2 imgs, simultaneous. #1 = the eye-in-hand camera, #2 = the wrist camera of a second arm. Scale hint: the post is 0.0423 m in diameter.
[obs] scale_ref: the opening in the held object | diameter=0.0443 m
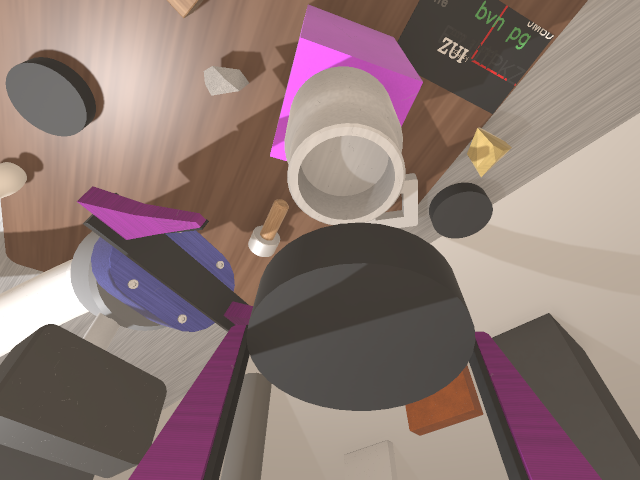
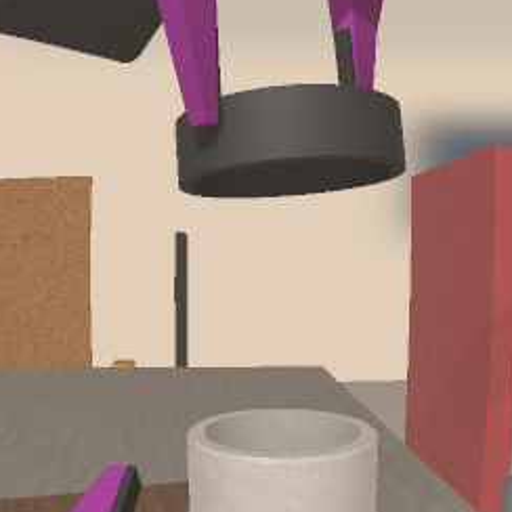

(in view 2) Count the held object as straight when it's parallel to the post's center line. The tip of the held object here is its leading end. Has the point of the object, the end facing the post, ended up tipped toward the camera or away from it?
Toward the camera

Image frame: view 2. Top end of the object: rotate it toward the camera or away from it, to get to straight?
Toward

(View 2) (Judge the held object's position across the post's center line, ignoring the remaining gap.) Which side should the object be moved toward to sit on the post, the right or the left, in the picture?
left

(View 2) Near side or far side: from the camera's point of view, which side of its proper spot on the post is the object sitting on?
Near side

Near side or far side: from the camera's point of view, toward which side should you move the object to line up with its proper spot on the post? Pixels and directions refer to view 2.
Far side

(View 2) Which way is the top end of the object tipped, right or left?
It's tipped left.

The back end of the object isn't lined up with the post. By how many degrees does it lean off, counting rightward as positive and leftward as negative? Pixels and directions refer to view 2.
-6°

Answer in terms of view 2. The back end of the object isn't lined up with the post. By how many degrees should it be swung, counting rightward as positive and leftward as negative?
+6°
